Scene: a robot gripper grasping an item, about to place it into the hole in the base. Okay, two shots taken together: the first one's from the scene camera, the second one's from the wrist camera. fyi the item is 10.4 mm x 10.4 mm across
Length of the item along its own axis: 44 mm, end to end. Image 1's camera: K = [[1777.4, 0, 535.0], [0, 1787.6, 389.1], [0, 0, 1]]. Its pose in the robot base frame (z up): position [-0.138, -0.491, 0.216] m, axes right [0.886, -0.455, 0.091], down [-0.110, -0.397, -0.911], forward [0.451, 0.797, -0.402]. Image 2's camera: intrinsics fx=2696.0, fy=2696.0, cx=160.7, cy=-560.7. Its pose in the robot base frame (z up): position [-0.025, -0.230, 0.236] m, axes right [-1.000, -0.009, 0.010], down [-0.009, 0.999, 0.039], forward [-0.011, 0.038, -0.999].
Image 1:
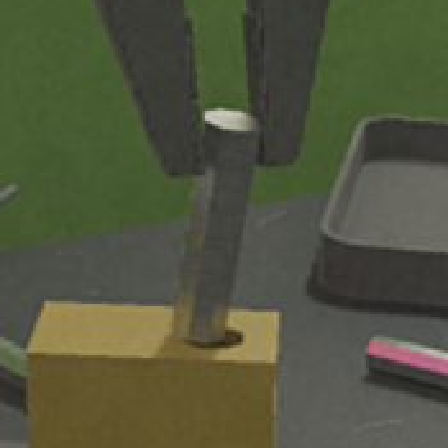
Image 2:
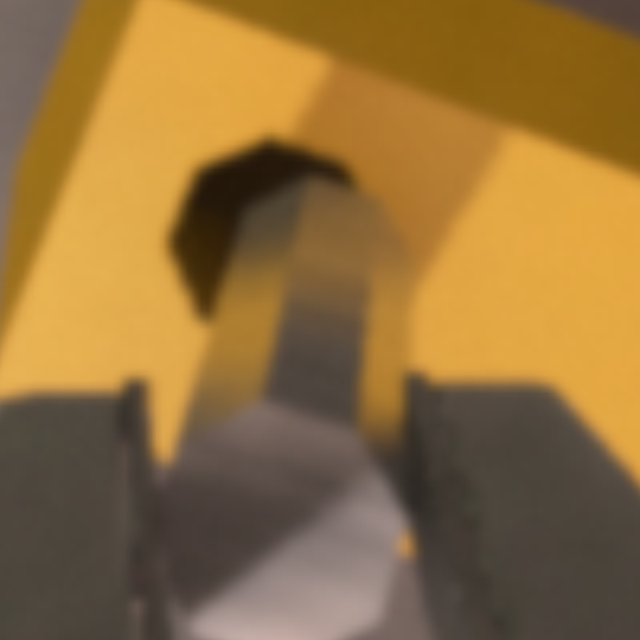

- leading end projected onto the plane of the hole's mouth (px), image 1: [197, 335]

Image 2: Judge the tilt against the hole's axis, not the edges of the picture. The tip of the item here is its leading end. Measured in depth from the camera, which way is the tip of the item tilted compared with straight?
Away from the camera

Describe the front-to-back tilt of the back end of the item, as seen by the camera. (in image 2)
Leaning toward the camera
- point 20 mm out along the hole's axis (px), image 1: [215, 241]

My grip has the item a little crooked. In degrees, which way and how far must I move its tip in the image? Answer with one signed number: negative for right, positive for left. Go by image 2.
5°

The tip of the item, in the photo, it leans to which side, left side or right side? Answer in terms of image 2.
right

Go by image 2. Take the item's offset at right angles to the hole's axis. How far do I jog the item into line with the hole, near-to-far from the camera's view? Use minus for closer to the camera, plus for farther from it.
-1.9 mm

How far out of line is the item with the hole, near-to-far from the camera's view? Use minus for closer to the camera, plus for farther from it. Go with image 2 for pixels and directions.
+1.9 mm
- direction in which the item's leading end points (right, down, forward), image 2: [0.10, 0.05, 0.99]
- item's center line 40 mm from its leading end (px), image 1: [229, 141]
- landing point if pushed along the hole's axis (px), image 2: [319, 266]
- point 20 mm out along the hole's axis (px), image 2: [292, 371]
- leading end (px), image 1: [197, 331]
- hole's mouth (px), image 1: [213, 336]
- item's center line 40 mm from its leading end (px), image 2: [281, 501]
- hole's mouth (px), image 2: [272, 242]
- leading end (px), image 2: [320, 272]

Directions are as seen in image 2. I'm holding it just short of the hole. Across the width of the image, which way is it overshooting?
To the right.

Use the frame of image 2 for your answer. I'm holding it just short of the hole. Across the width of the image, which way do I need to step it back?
To the left.
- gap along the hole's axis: 1.0 mm

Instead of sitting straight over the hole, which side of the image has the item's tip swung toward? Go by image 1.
Left

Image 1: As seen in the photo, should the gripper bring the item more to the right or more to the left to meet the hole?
It should bring it more to the right.

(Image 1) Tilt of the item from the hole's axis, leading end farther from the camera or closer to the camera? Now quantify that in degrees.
farther, 3°

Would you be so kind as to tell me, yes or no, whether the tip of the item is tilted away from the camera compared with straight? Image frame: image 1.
Yes
